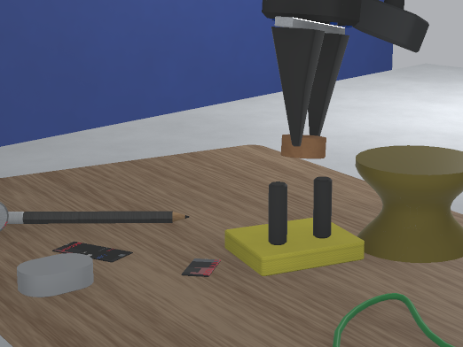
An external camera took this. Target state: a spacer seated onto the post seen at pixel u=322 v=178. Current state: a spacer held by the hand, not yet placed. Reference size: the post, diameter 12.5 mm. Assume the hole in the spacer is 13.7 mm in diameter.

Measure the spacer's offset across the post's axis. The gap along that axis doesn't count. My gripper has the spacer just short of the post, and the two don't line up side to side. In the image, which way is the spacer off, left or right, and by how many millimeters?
Left, 13.7 mm

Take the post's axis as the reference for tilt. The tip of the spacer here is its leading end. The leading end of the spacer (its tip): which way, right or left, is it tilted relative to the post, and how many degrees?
Left, 3°

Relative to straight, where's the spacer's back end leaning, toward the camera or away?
It's leaning away from the camera.
